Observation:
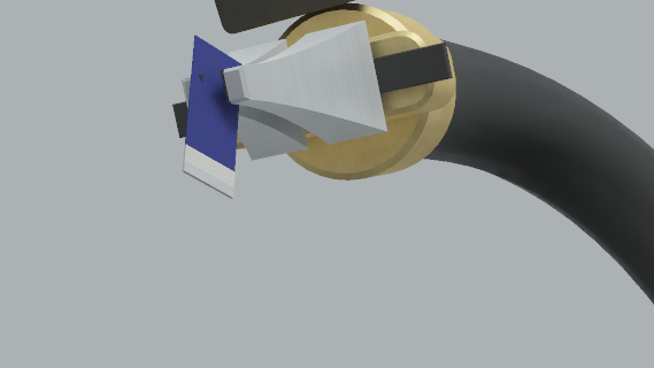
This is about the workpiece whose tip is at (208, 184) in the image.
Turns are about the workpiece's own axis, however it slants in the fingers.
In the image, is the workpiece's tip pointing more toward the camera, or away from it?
Toward
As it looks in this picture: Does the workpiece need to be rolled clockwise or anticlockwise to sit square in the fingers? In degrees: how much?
Clockwise, 28°
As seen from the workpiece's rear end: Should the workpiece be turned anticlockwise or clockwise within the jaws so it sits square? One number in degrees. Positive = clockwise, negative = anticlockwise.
-28
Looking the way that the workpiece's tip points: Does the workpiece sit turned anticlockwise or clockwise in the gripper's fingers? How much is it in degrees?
Clockwise, 28°
